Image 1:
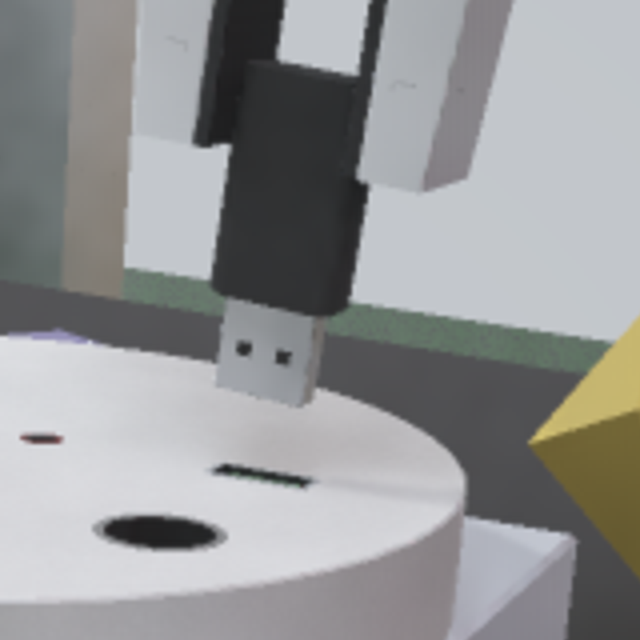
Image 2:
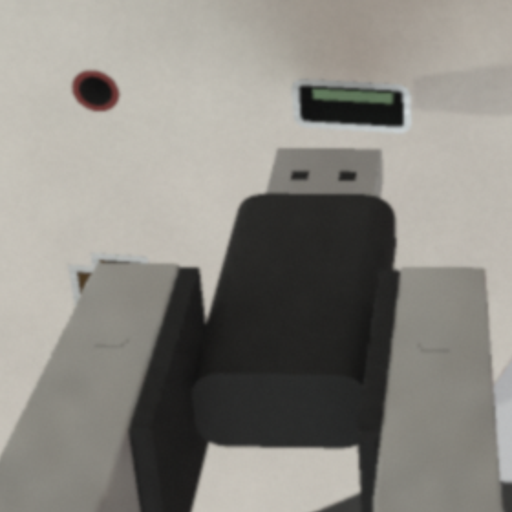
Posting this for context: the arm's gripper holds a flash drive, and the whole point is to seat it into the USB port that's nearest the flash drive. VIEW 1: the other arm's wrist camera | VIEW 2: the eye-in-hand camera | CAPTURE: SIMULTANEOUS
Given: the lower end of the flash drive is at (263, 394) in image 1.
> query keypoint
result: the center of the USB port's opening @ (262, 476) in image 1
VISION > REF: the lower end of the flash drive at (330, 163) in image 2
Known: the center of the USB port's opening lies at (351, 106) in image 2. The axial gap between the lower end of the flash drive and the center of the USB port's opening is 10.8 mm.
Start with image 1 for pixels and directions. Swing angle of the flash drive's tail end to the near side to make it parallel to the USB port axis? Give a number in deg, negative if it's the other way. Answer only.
-2
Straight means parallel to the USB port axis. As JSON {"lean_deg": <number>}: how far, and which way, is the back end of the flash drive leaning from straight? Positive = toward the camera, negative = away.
{"lean_deg": 2}
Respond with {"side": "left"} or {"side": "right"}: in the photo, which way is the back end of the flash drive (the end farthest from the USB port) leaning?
{"side": "right"}
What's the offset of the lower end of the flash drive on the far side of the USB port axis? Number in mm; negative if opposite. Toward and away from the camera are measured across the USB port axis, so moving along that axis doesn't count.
-1
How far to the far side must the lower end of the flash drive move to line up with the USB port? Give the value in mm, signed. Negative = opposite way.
1
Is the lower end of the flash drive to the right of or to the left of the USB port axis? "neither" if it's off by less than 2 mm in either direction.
neither
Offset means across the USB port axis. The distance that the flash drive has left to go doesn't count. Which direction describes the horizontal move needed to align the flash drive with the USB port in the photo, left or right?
Right
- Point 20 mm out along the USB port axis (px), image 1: (274, 320)
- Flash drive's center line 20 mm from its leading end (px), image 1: (288, 237)
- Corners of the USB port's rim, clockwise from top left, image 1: (208, 472), (224, 464), (316, 479), (301, 488)
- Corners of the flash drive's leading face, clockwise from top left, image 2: (276, 146), (382, 147), (383, 180), (279, 179)
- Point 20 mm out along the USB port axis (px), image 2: (316, 203)
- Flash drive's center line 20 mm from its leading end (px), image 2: (308, 274)
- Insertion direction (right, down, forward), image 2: [0.11, -0.47, 0.88]
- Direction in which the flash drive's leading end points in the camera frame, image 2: [0.02, -0.48, 0.88]
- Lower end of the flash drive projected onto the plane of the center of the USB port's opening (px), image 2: (348, 113)
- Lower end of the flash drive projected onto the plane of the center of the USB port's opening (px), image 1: (256, 477)
